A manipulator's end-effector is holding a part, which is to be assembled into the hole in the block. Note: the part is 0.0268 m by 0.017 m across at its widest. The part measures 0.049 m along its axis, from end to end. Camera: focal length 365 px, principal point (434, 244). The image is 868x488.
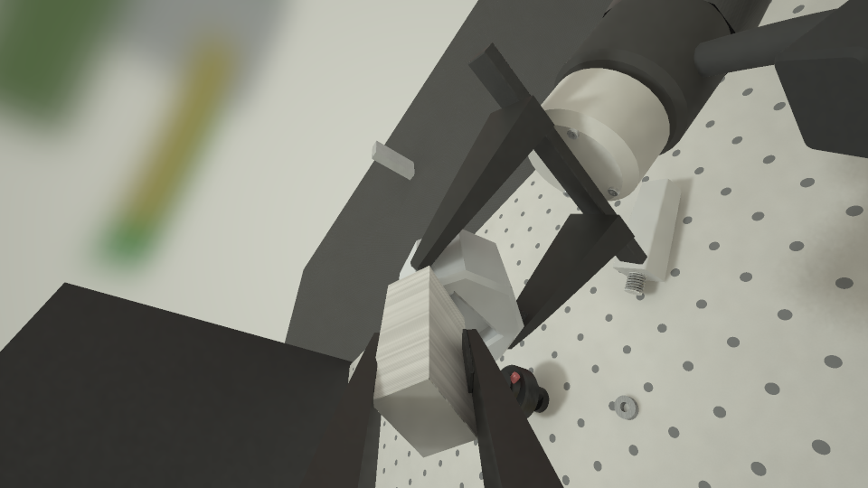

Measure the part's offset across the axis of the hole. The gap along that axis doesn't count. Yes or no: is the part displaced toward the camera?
Yes

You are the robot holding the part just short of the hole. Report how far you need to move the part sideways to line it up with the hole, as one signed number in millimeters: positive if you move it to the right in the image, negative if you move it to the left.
+11.6 mm

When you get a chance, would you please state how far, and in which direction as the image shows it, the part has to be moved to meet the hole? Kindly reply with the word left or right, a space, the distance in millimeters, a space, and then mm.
right 11.6 mm

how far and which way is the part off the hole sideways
11.6 mm left

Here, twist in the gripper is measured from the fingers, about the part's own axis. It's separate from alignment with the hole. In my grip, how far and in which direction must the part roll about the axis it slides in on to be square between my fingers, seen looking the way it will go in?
29° clockwise

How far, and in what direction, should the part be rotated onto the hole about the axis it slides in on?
13 degrees counterclockwise

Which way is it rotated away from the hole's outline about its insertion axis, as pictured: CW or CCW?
CW
